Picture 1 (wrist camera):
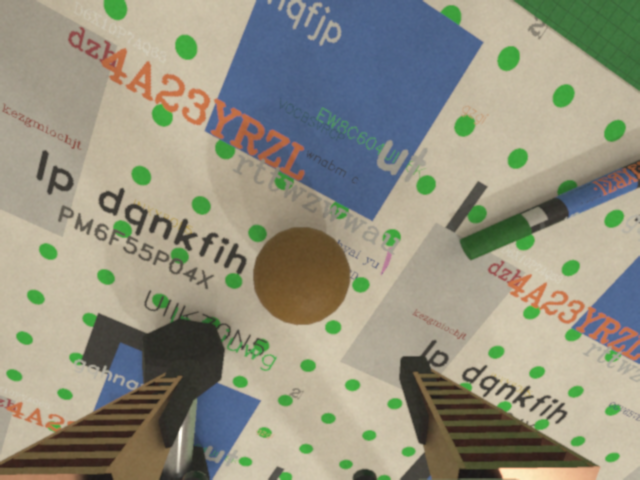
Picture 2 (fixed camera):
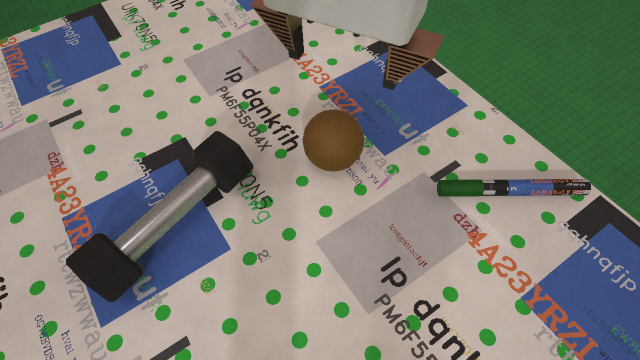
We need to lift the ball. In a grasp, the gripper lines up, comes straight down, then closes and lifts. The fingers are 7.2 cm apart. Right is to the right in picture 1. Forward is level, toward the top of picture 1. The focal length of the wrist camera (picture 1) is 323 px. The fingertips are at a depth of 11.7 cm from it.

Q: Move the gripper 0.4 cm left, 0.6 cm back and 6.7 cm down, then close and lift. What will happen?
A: It slips out of the fingers as they lift.

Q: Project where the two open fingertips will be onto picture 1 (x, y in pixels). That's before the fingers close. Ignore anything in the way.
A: (237, 294) and (365, 292)

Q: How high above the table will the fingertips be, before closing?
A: 5.3 cm
